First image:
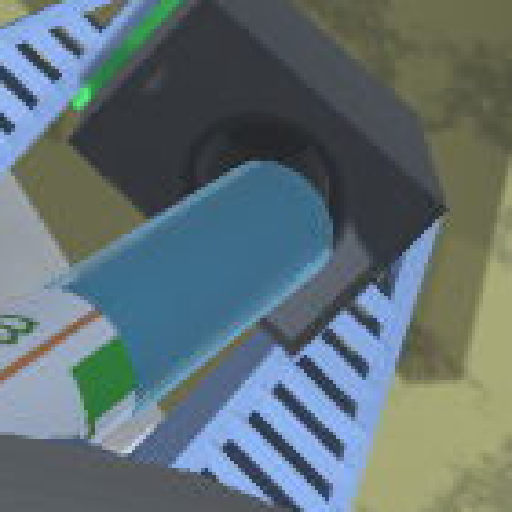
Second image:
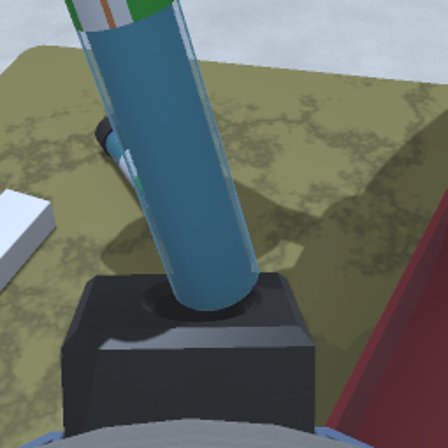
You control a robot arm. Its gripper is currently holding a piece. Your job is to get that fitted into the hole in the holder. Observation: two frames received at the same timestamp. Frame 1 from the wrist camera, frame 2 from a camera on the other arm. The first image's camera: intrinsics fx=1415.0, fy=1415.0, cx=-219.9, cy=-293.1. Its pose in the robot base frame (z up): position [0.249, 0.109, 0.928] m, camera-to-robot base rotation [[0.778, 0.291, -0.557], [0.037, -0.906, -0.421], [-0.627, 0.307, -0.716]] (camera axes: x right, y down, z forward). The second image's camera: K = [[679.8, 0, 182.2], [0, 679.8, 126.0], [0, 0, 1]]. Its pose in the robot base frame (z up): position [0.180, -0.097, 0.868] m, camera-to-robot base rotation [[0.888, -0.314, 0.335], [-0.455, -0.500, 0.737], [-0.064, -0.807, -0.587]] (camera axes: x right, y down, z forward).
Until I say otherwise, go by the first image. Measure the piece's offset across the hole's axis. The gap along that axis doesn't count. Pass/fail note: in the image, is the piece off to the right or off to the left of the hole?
Off to the right

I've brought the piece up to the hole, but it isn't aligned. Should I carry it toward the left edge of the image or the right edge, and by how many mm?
The left edge, 2.1 mm

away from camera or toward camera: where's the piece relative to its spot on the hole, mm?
away from camera, 2.4 mm

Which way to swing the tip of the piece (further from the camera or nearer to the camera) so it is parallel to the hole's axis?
further

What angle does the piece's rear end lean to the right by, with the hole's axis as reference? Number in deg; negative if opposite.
-23

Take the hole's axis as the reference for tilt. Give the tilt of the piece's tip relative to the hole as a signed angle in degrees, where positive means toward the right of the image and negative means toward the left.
+23°
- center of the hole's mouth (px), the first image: (261, 190)
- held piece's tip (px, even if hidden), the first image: (277, 218)
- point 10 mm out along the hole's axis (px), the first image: (259, 213)
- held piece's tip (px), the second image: (217, 282)
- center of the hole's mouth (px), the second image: (199, 297)
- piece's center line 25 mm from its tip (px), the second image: (176, 161)
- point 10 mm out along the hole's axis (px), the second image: (198, 242)
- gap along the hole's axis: 2.9 mm
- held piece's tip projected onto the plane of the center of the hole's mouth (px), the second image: (217, 298)
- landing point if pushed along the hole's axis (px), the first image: (277, 211)

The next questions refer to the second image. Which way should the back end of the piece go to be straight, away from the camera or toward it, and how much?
Away from the camera, 19 degrees.
